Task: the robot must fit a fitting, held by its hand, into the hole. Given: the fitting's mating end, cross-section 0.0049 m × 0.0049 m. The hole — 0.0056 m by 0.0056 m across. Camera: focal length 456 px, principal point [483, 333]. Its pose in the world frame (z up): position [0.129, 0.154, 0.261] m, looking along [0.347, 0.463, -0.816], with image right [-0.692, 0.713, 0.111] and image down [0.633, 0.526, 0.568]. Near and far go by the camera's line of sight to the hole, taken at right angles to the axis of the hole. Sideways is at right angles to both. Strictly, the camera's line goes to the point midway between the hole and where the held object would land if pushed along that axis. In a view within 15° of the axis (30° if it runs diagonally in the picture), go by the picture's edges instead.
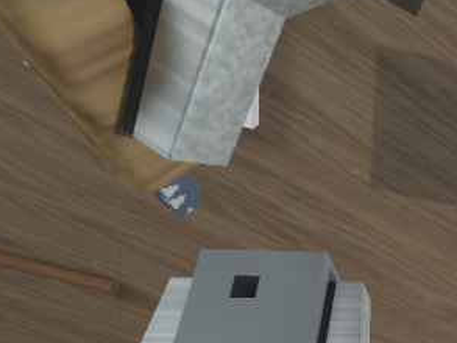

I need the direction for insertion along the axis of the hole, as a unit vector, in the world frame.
[0.58, 0.62, -0.53]
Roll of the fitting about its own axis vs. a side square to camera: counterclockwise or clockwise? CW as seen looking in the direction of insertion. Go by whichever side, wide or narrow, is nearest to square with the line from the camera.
counterclockwise
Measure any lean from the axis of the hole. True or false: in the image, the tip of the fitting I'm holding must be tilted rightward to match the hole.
True
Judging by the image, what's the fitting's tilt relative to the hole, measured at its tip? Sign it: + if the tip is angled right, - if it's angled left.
-7.0°
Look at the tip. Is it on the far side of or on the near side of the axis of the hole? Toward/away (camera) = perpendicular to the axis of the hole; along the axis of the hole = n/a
far side
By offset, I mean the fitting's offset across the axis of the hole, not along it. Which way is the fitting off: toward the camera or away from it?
Away from the camera, 1.7 mm.
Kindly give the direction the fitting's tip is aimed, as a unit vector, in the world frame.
[0.69, 0.51, -0.52]
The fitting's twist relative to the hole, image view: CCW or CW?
CW
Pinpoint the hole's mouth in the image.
[244, 286]
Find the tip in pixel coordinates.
[182, 202]
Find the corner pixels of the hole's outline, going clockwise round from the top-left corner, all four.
[235, 275], [260, 275], [255, 298], [229, 297]
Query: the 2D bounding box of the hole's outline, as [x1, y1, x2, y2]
[229, 275, 260, 298]
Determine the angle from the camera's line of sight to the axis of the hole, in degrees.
38.2°
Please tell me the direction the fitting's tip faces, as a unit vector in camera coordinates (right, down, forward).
[-0.17, 0.41, 0.90]
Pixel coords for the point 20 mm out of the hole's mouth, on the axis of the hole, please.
[194, 232]
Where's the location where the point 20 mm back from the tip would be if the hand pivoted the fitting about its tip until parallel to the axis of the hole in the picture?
[95, 102]
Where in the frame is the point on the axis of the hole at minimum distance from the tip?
[177, 214]
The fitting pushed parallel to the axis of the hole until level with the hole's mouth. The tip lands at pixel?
[248, 276]
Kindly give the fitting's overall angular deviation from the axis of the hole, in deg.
8.6°
